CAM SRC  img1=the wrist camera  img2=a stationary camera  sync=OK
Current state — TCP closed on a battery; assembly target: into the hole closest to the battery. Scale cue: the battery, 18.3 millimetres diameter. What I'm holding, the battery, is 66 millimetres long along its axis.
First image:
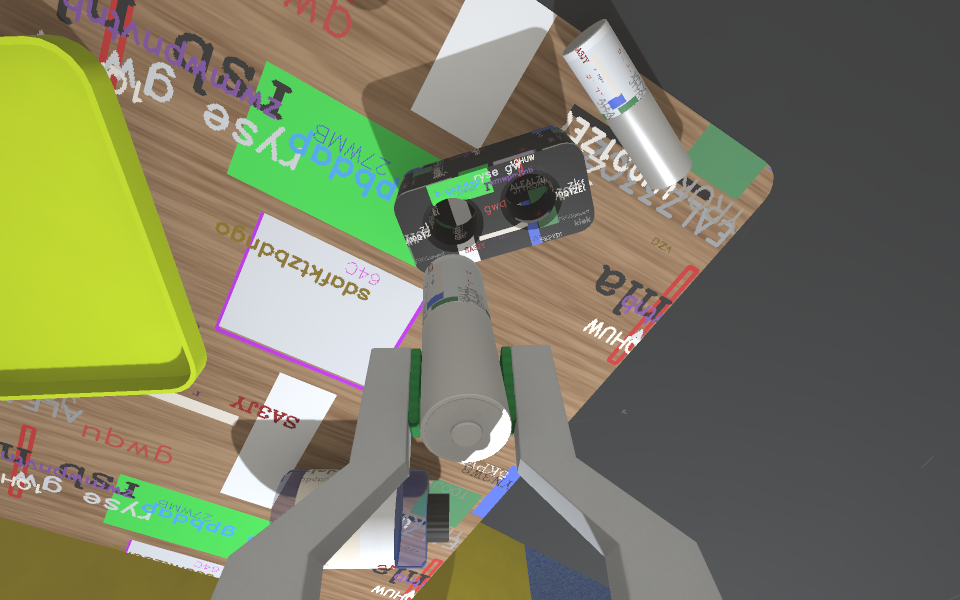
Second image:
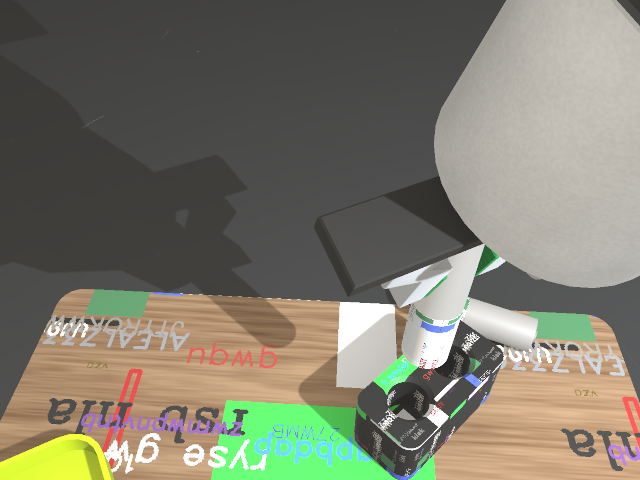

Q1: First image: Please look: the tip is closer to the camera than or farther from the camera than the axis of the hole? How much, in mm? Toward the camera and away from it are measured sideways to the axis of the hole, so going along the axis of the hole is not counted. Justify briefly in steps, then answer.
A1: The first image: tip at x=452, y=280, hole at x=453, y=224
The second image: tip at x=424, y=349, hole at x=408, y=398
Let g be the gap along the axis, d the offset away from the first image's camera, and s the offset to the right in the first image
s ≈ 0.0 mm
In the first image it looks 17.4 mm out along the axis: 0.36 g + 0.93 d = 17.4
In the second image it looks 19.4 mm out along the axis: 0.52 g - 0.63 d + 0.57 s = 19.4
Solving: g = 40.8 mm, d = 2.9 mm
=> 2.9 mm farther
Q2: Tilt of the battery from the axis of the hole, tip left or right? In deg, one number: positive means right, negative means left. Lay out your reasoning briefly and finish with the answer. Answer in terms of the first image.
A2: Tip at x=452, y=280
50 mm back along its center line: x=462, y=383
If it were straight, that would be at x=452, y=384
The difference has a component of 9.8 px right
At about 4.46 px/mm, that's 9.8 / 4.46 = 2.2 mm
Its tail end leans asin(2.2 / 50) = 3° that way, so its tip points left
=> -3
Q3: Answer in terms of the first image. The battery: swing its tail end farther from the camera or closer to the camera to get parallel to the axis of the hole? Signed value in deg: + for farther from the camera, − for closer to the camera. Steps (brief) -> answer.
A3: Tip at x=452, y=280
50 mm back along its center line: x=462, y=383
If it were straight, that would be at x=452, y=384
The difference has a component of 0.9 px closer to the camera
At about 3.51 px/mm, that's 0.9 / 3.51 = 0.3 mm
Its tail end leans asin(0.3 / 50) = 0° that way
=> 0
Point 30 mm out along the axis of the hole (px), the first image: x=452, y=257
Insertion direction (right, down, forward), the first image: [-0.03, -0.49, 0.87]
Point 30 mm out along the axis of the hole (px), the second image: x=417, y=359
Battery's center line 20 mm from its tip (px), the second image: x=433, y=316
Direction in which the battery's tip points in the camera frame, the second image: [-0.04, 0.72, 0.69]
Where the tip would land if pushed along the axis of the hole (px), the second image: x=412, y=403
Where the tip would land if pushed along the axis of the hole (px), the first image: x=453, y=231
